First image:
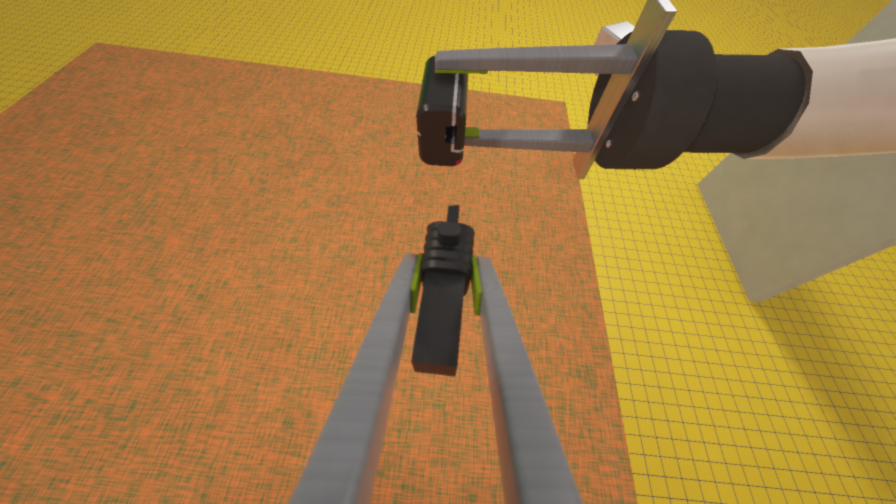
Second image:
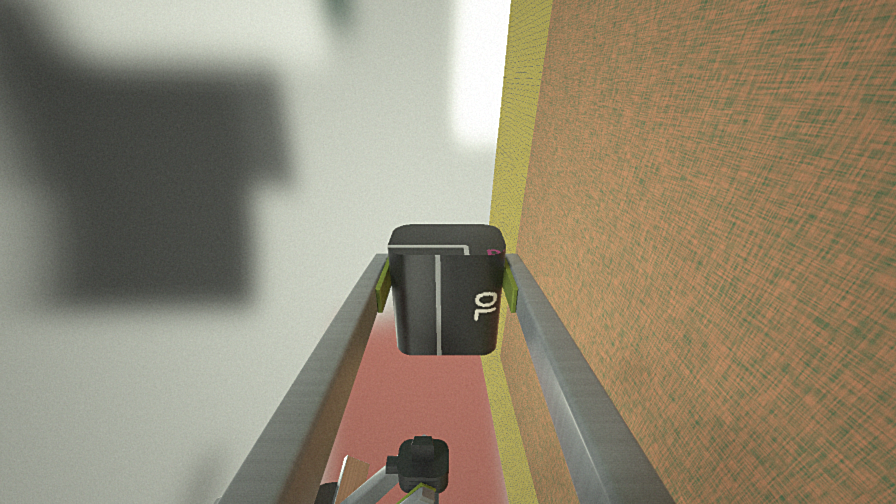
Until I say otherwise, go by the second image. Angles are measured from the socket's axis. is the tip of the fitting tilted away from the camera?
no
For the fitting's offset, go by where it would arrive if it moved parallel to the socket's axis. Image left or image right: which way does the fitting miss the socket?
Image left
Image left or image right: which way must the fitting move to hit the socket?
Image right
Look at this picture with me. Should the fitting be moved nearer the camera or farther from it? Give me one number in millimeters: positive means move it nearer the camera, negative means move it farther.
-4.0 mm
